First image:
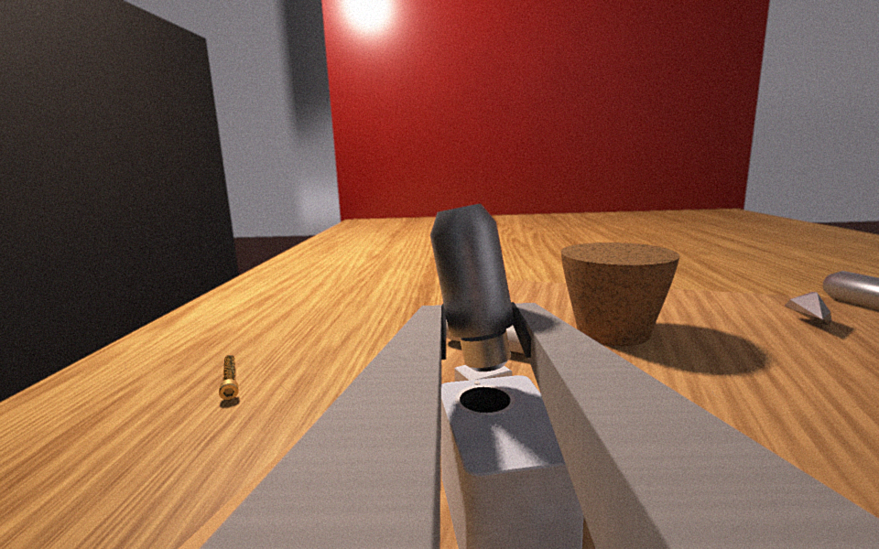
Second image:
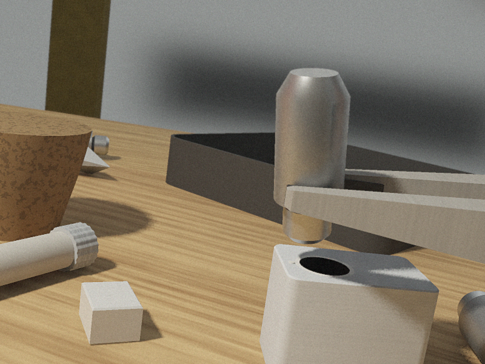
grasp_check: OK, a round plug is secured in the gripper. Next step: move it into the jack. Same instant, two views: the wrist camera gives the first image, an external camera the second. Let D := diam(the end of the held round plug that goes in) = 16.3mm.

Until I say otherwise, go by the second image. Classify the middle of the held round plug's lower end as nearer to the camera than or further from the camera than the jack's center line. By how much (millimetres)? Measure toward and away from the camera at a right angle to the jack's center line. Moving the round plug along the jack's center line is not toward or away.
Further, 1.3 mm
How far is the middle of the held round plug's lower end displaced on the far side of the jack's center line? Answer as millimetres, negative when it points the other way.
1.3
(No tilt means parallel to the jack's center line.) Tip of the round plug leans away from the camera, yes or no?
Yes
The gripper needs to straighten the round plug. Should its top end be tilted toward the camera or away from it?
away
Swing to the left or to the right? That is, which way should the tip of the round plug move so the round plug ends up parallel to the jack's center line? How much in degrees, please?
Left, 5.9°
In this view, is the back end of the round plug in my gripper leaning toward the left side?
Yes
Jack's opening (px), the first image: (484, 399)
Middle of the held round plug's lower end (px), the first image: (488, 365)
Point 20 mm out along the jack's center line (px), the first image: (484, 343)
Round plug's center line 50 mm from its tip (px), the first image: (462, 223)
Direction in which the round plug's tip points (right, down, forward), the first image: [0.19, 0.98, 0.11]
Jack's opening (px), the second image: (324, 266)
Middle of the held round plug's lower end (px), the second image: (306, 236)
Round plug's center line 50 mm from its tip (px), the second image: (313, 90)
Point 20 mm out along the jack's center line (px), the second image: (334, 209)
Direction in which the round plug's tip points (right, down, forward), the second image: [-0.01, 0.93, 0.36]
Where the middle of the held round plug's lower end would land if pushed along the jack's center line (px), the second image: (302, 260)
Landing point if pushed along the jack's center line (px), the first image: (489, 388)
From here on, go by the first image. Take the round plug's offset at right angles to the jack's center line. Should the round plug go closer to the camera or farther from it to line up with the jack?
Closer
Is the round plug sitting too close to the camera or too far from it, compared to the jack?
Too far
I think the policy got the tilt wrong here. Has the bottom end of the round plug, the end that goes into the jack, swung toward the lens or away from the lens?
toward
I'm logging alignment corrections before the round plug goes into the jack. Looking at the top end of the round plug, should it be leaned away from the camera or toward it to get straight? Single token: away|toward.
toward
